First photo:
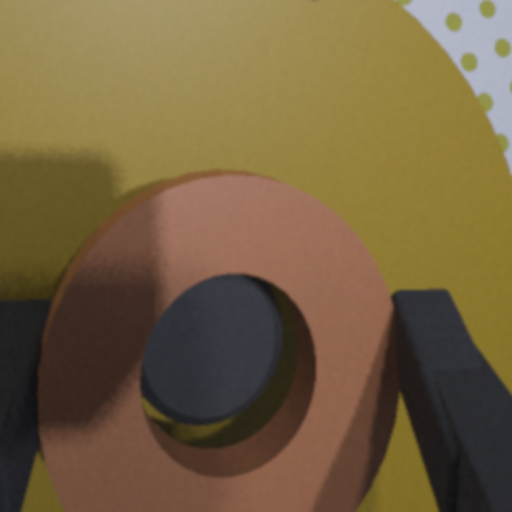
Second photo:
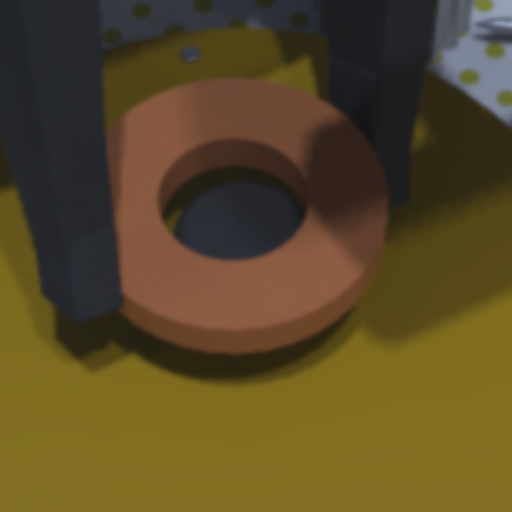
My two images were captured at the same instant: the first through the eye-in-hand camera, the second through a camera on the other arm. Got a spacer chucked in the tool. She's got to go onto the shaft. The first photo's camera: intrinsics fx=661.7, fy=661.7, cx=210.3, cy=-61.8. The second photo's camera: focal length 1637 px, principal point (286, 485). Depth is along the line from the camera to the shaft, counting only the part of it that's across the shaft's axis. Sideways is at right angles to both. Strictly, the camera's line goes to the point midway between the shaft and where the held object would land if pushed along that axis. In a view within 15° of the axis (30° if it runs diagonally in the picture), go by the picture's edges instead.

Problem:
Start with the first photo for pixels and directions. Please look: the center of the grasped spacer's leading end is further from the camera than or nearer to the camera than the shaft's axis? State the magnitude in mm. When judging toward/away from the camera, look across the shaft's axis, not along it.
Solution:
further, 2 mm

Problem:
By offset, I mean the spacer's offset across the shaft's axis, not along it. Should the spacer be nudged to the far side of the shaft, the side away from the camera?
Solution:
No
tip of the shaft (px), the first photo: (209, 341)
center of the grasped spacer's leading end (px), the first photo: (218, 351)
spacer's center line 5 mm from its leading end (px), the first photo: (226, 364)
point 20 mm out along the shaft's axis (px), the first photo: (243, 403)
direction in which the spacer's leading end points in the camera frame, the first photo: [-0.23, 0.21, 0.95]
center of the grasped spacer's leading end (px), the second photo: (234, 224)
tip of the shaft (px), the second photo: (243, 230)
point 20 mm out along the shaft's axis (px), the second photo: (240, 156)
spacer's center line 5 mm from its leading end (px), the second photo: (233, 207)
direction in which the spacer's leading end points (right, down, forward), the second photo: [-0.01, 0.46, 0.89]
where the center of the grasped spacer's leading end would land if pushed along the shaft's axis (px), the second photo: (234, 228)
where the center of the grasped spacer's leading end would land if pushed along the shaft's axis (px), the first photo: (216, 348)
